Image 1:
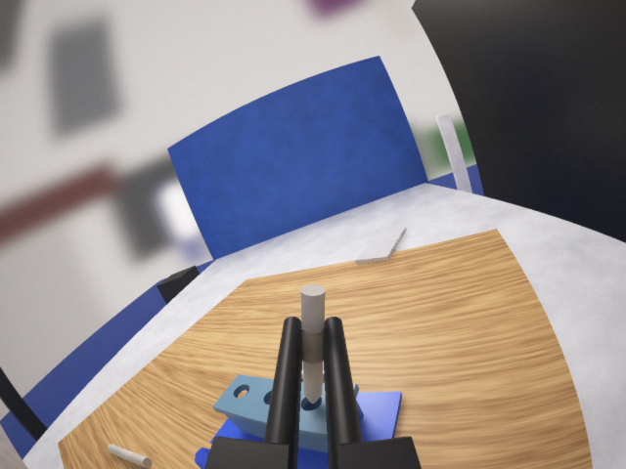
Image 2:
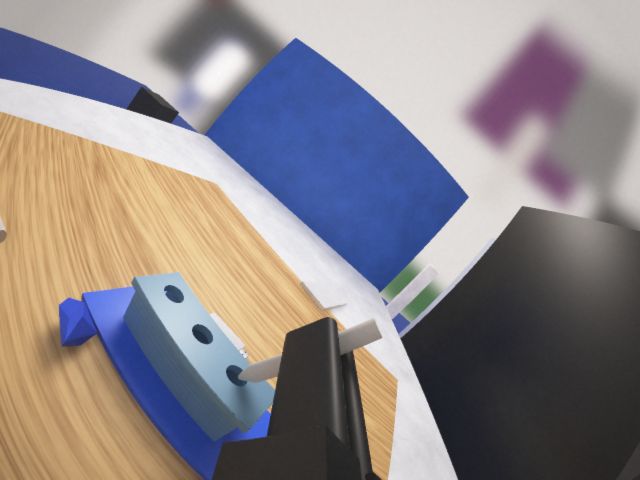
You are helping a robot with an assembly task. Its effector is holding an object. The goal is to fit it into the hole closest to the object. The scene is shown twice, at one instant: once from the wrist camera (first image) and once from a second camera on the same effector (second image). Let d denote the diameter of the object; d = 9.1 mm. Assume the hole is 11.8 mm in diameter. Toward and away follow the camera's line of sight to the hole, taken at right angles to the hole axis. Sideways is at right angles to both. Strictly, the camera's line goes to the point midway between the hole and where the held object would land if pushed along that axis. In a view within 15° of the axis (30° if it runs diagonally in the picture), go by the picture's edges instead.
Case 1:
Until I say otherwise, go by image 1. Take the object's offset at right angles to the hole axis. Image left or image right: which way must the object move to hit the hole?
Image left

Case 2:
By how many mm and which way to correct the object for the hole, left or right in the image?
1 mm left

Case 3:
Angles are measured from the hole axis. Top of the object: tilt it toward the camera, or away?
Away

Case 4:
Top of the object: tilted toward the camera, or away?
Toward

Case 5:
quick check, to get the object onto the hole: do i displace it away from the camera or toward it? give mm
away from the camera, 1 mm

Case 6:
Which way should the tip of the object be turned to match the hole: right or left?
Right

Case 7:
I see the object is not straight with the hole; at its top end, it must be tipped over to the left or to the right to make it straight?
It must be tipped to the left.

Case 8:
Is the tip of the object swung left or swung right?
It's swung left.
